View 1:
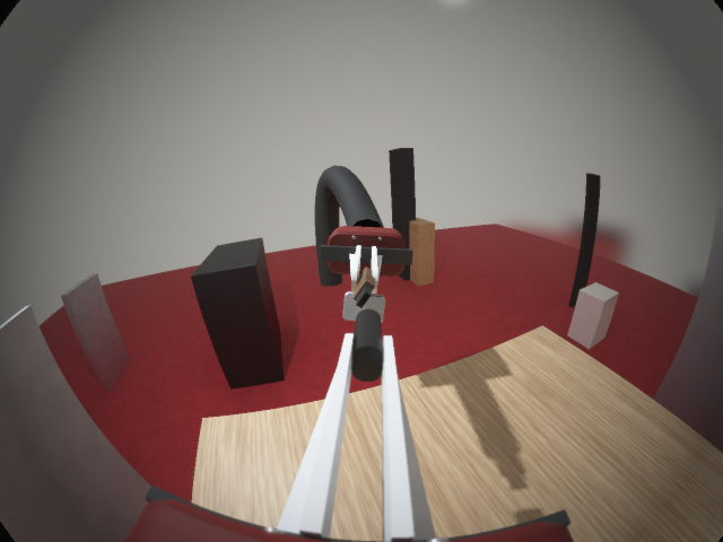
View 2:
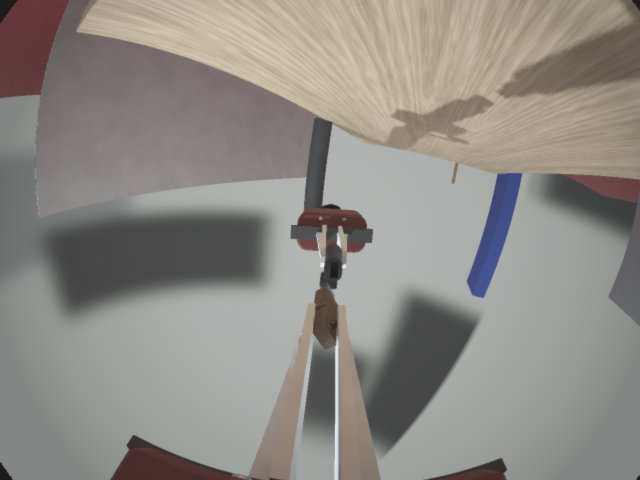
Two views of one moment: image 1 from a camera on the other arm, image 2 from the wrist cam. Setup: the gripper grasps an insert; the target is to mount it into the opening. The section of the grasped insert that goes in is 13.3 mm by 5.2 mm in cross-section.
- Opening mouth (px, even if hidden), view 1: (369, 324)
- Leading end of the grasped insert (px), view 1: (363, 300)
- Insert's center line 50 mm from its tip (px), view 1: (364, 280)
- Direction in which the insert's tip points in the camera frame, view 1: [-0.01, 0.29, -0.96]
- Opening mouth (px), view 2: (334, 270)
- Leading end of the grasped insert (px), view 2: (327, 289)
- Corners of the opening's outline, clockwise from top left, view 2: (331, 262), (338, 262), (337, 278), (330, 277)
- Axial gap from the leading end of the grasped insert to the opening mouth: 25 mm
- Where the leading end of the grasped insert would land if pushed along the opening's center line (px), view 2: (328, 276)
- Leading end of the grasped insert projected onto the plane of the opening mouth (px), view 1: (362, 314)

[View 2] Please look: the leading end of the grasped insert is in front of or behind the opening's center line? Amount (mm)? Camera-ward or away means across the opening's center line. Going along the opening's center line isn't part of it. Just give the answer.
Behind, 7 mm

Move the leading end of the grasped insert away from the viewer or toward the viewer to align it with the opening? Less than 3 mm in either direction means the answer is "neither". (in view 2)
Toward

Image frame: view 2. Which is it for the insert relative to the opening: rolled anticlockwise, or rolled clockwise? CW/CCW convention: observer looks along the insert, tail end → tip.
Anticlockwise

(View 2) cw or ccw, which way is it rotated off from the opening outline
ccw

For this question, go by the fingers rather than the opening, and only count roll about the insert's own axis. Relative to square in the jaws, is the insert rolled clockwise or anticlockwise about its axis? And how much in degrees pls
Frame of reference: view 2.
Anticlockwise, 31.3°
